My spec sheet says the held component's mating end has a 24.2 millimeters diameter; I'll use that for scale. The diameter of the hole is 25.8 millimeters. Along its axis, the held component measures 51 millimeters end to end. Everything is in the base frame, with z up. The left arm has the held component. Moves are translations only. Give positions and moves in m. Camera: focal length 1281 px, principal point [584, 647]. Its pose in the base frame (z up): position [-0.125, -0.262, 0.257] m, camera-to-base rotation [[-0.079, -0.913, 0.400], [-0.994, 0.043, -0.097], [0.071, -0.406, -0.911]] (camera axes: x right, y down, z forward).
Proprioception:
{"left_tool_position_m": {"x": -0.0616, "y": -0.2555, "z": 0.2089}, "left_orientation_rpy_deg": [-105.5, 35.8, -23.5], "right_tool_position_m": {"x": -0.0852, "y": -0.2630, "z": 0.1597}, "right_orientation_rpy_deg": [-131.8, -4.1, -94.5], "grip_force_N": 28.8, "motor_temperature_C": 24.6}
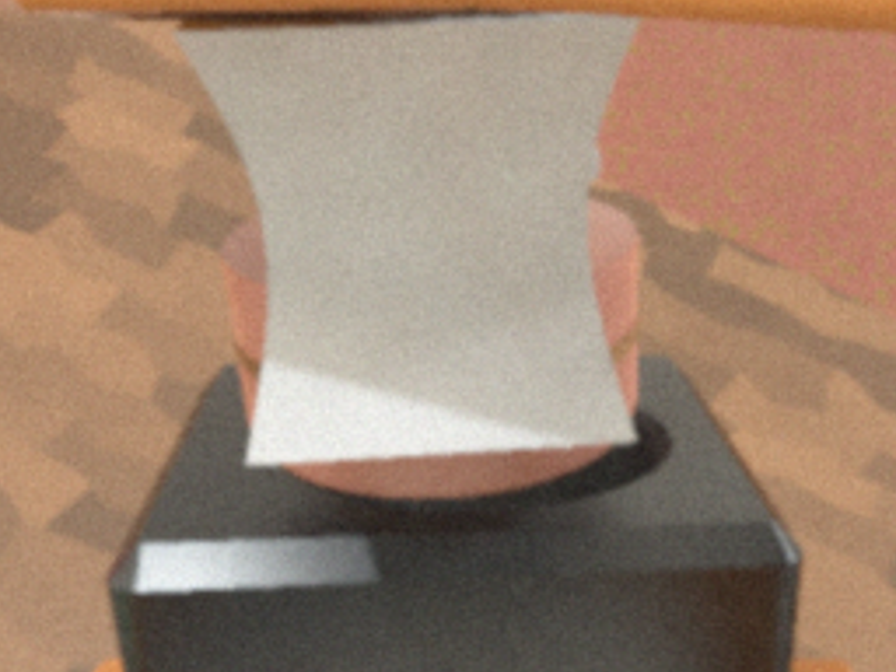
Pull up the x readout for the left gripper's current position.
-0.0616
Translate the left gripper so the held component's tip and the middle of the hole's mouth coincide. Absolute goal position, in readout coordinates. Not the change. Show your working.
Now at {"x": -0.0616, "y": -0.2555, "z": 0.2089}
Move by {"x": 0.0030, "y": -0.0021, "z": -0.0073}
x: -0.0616 + 0.0030 = -0.0586
y: -0.2555 - 0.0021 = -0.2576
z: 0.2089 - 0.0073 = 0.2016
Final answer: {"x": -0.0586, "y": -0.2576, "z": 0.2016}
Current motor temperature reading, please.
24.6 C
